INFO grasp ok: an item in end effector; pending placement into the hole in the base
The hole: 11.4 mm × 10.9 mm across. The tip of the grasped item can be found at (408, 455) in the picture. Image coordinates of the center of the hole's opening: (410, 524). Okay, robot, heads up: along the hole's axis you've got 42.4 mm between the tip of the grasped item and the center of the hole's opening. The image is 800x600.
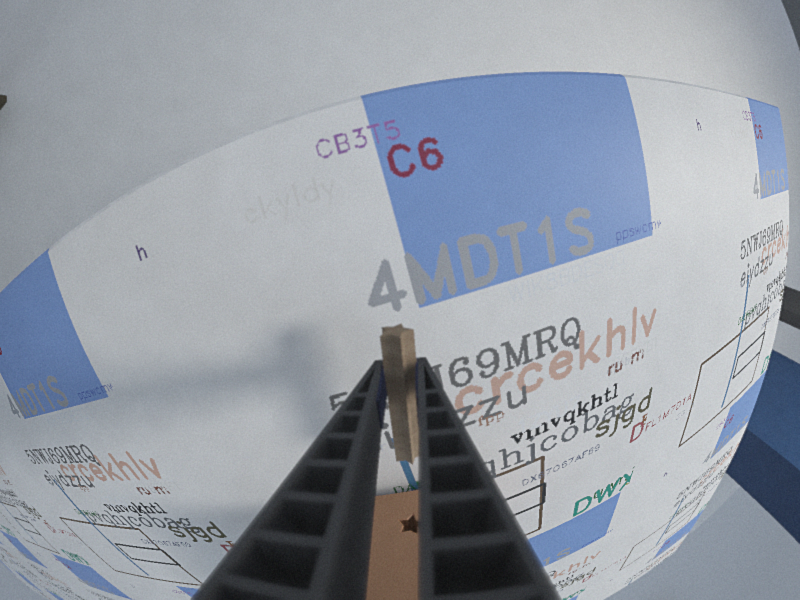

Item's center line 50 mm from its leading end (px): (396, 339)
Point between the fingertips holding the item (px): (401, 371)
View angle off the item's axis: 44 degrees
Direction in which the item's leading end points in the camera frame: [0.09, 0.94, 0.33]
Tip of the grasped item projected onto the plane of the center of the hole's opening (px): (415, 516)
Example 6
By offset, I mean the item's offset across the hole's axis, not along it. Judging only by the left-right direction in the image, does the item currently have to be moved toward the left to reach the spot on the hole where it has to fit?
Yes
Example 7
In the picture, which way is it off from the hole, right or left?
right
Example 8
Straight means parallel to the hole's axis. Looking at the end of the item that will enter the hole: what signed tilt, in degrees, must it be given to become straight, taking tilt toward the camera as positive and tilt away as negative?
2°
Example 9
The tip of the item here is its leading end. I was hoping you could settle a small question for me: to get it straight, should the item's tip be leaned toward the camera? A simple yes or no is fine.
Yes
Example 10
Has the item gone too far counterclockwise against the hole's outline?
No
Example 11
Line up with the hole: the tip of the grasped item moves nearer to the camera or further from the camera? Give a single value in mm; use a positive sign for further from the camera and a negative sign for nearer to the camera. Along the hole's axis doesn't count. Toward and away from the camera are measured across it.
-4
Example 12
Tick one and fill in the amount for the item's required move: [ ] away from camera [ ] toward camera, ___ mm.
Toward camera, 4 mm
